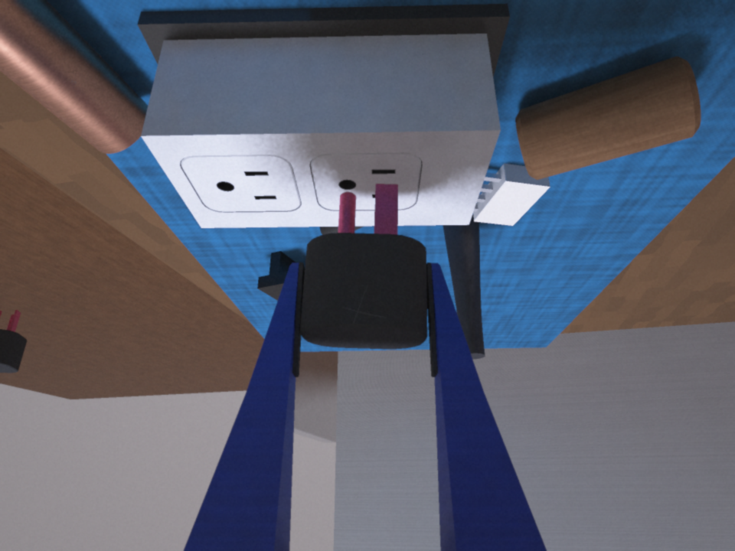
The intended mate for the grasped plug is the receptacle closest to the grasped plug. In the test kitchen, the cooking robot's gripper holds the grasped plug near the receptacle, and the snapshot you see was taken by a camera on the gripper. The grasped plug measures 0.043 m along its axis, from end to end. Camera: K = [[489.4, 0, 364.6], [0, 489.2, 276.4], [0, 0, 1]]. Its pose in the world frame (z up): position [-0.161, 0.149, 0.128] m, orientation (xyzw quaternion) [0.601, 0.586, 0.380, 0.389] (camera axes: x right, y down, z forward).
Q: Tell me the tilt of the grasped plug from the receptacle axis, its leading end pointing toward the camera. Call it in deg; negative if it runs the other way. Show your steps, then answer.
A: If it were straight, the grasped plug would be seen about 56° from end-on
It's seen about 60° from end-on
Its rear end leans 60 - 56 = 4° away from the camera, so its leading end points toward the camera
So: 4
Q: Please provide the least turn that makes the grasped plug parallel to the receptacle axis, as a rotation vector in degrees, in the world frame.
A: [-2, -4, 0]
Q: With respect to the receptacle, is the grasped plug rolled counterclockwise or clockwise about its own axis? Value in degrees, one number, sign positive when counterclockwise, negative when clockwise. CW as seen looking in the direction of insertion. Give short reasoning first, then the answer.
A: Across its leading end, its midline runs from (340, 194) to (396, 196)
Matched to the receptacle, that would run from (340, 195) to (396, 196)
So it's rolled about 1° clockwise
So: -1
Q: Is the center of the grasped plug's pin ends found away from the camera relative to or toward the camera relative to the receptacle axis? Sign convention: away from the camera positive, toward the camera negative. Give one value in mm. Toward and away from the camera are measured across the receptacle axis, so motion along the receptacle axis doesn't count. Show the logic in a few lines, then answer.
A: Leading end at (368, 195), receptacle at (366, 184)
Gap along the axis ≈ 7.0 mm
Pushed straight in, it lands at (368, 175)
Its miss has a component of 8.8 px toward the camera
Scale that way ≈ 1.96 px/mm
Offset = 8.8 / 1.96 = 4.5 mm
So: -4.5
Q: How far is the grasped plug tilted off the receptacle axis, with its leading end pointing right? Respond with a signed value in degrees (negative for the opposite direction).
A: 2
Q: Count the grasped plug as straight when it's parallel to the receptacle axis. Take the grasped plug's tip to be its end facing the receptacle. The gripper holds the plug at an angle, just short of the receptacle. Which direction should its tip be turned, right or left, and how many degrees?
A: Left, 2 degrees
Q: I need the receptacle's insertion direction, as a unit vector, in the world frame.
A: [0.00, 0.00, -1.00]
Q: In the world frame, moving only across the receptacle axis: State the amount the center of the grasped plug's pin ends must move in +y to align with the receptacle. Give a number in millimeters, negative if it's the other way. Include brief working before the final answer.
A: Move right ≈ -0.5 mm, along [0.02, 1.00, 0.00]
Move away from the camera ≈ 4.5 mm, along [1.00, -0.02, 0.00]
y: -0.5 × 1.0 + 4.5 × -0.02 = -0.6 mm
So: -0.6
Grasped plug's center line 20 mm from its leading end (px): (366, 259)
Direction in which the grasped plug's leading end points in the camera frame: [0.03, -0.94, 0.35]
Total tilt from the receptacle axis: 4°
